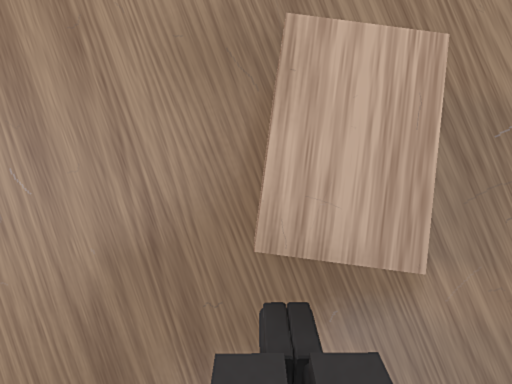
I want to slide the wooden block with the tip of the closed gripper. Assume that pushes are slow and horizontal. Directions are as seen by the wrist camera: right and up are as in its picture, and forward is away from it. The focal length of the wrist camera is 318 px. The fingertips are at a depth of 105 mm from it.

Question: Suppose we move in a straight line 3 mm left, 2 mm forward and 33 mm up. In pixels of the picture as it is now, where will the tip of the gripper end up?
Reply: [275, 223]

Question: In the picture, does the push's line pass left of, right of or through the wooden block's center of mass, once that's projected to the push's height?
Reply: Left of it

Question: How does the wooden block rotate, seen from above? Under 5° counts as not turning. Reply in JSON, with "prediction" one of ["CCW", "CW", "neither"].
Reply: {"prediction": "CW"}

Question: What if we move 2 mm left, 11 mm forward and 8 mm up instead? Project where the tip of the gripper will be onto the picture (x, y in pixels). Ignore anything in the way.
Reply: [277, 290]
